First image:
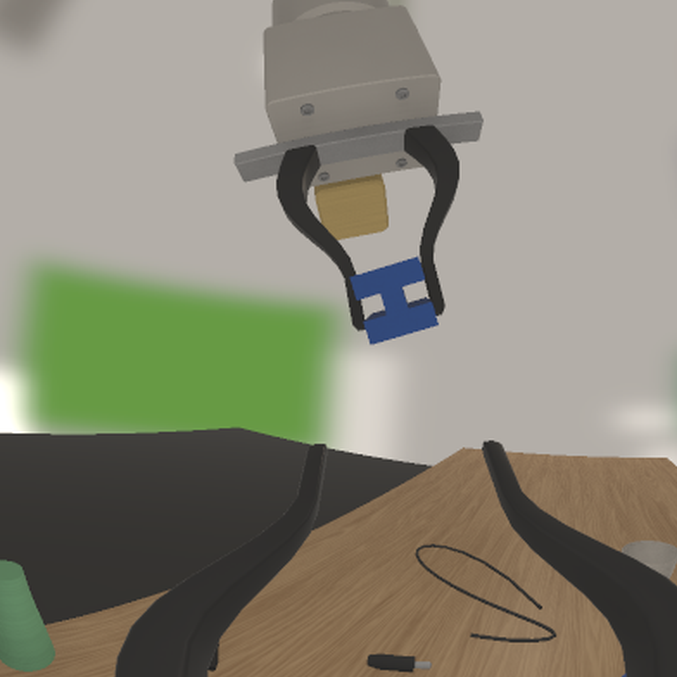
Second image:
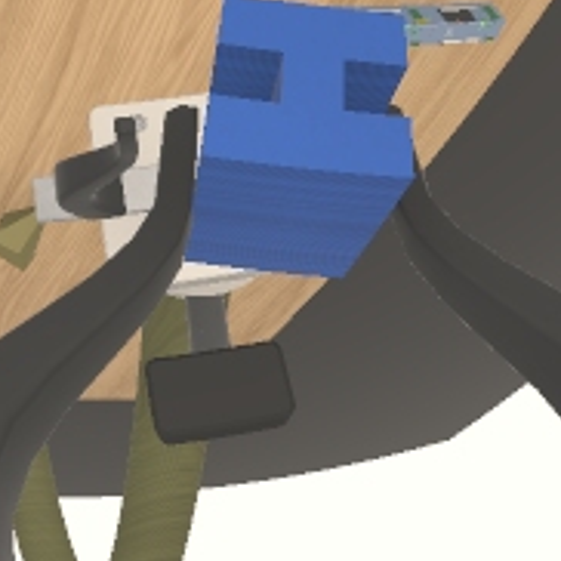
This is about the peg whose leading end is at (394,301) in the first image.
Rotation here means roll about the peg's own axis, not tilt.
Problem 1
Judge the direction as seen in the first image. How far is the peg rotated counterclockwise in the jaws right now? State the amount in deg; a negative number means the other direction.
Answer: 6

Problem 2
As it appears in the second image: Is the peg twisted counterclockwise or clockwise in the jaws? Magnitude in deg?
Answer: 6° clockwise
